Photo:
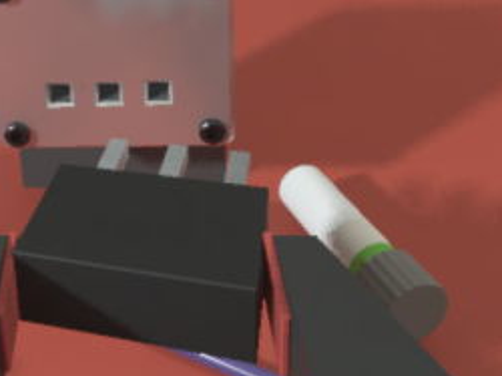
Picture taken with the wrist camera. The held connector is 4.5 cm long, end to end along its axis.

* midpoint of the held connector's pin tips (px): (178, 153)
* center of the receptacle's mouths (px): (108, 94)
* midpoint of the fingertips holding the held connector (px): (139, 259)
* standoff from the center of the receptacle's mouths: 33.5 mm
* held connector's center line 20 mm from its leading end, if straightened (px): (184, 220)
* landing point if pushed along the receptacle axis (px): (170, 68)
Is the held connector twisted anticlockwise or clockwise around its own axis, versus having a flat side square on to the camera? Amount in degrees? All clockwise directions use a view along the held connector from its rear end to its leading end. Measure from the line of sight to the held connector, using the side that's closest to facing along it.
16.5 deg anticlockwise
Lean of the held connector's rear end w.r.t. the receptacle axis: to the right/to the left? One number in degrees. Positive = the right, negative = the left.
-12.3
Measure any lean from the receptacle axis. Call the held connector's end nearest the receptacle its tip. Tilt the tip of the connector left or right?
Left
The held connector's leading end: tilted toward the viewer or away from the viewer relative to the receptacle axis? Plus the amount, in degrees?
5.1 deg away
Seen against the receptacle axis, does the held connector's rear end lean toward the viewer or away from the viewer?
toward
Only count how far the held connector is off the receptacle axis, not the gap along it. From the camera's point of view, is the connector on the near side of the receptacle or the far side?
The near side.
